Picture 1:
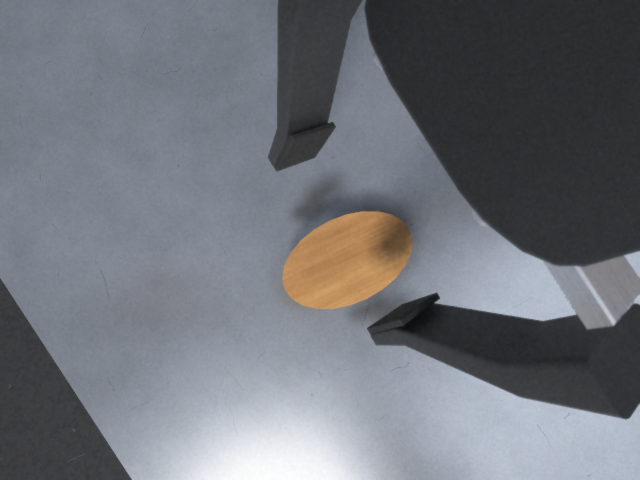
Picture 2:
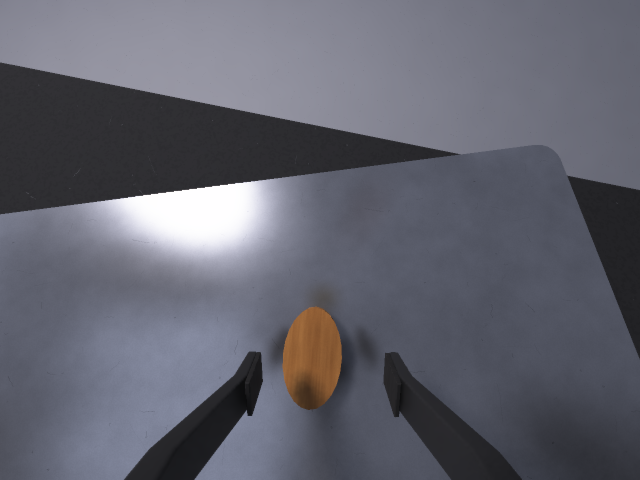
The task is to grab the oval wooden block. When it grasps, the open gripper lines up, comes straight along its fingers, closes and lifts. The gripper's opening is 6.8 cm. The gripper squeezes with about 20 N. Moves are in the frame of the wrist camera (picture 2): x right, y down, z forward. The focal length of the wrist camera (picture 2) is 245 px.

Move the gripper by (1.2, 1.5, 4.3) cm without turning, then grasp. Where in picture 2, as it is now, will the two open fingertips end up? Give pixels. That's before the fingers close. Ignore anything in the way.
(292, 356) and (385, 356)

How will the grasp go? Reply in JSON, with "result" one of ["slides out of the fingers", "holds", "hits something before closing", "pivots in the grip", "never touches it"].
{"result": "hits something before closing"}

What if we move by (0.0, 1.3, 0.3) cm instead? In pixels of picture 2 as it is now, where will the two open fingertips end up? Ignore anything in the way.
(263, 386) and (382, 387)

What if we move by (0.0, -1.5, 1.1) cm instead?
(266, 332) and (379, 332)

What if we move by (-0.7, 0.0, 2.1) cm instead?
(258, 349) and (364, 350)

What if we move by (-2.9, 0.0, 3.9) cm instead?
(234, 338) and (328, 339)
